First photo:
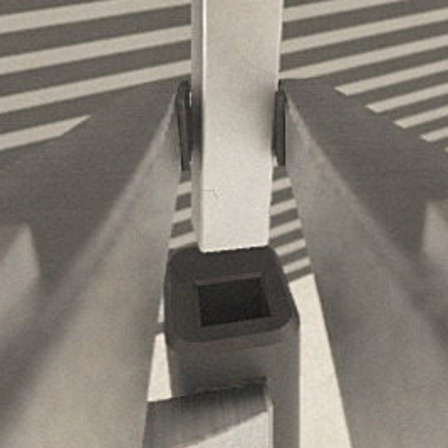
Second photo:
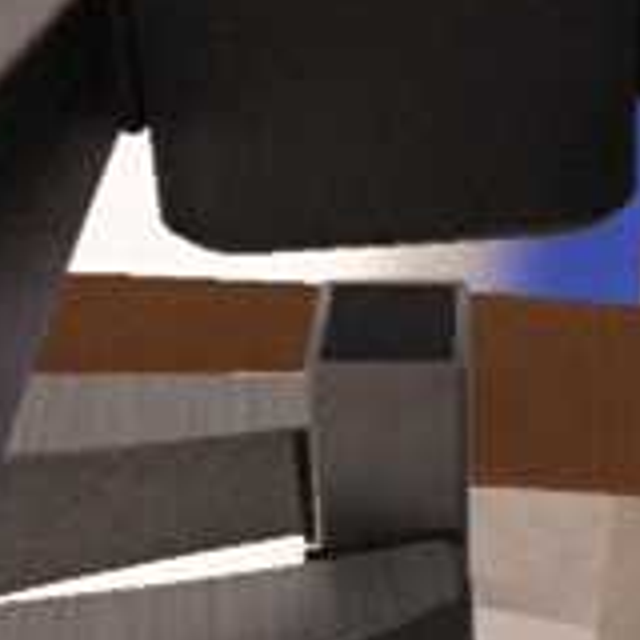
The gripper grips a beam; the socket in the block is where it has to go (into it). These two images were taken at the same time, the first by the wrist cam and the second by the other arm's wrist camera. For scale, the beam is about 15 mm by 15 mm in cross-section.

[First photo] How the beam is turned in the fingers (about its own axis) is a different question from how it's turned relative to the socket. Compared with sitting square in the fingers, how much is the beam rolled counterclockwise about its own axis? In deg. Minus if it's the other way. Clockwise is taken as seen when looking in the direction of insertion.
11.2
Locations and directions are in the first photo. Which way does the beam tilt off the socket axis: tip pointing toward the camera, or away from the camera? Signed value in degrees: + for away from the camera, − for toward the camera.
1.0
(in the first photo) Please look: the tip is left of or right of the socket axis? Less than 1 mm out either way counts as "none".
none
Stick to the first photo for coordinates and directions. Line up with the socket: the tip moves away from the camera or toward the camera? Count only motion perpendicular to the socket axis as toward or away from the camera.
toward
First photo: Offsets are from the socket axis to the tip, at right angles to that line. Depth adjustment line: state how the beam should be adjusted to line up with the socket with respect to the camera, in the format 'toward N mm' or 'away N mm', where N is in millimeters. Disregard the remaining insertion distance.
toward 4 mm
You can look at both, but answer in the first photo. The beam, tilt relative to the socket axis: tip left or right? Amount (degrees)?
4.2° left
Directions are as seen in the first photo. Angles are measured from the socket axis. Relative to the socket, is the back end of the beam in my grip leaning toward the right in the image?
Yes
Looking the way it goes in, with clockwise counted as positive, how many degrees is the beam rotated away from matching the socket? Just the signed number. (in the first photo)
-5.2
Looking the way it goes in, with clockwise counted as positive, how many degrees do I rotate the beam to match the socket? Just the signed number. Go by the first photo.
+5.2
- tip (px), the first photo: (228, 230)
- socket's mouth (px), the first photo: (232, 297)
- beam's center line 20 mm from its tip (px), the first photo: (230, 149)
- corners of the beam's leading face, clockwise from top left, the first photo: (190, 217), (252, 211), (269, 244), (200, 252)
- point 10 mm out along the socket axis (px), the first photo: (230, 260)
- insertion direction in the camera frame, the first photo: [0.00, 0.93, 0.37]
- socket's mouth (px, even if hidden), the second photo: (340, 179)
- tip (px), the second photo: (390, 321)
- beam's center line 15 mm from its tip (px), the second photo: (394, 443)
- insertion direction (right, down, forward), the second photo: [-0.02, -0.93, -0.36]
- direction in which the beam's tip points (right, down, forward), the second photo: [0.01, -0.91, -0.42]
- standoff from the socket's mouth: 16 mm
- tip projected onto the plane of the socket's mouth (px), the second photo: (381, 175)
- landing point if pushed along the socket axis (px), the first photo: (231, 287)
